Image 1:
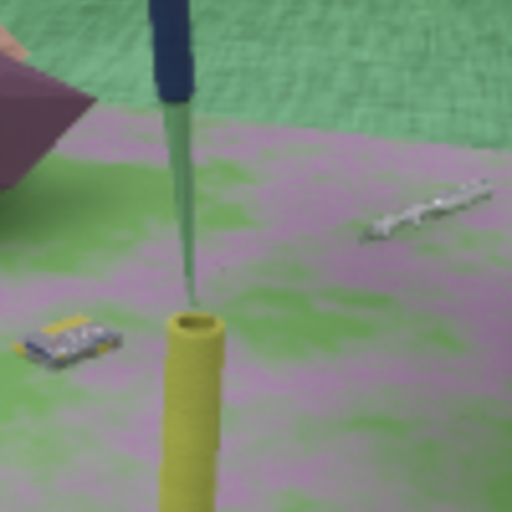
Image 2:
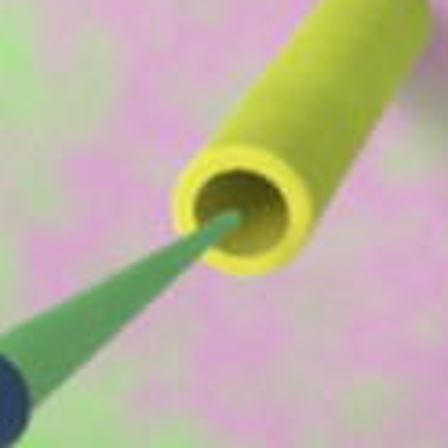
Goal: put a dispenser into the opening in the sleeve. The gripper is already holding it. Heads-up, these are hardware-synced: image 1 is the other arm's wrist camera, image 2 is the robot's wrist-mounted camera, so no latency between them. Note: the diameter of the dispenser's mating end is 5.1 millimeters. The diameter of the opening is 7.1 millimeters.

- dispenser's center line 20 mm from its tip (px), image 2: [120, 297]
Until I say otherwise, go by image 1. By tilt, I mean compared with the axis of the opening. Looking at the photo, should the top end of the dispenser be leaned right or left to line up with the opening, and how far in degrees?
Right, 7°
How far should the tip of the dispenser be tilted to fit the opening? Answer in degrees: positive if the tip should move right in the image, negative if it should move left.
-7°
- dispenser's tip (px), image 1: [193, 307]
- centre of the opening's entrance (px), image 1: [196, 322]
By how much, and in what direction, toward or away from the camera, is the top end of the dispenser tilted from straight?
5° toward the camera
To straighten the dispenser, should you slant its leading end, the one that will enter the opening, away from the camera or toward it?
toward
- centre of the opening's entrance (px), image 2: [241, 213]
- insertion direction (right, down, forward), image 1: [-0.02, 0.95, 0.31]
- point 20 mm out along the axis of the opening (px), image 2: [164, 324]
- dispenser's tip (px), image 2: [234, 216]
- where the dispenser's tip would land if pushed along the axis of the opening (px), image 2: [243, 203]
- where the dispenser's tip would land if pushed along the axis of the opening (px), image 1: [192, 321]
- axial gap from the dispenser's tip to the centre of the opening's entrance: 2.7 mm
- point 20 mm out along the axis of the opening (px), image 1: [202, 213]
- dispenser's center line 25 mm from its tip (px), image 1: [182, 175]
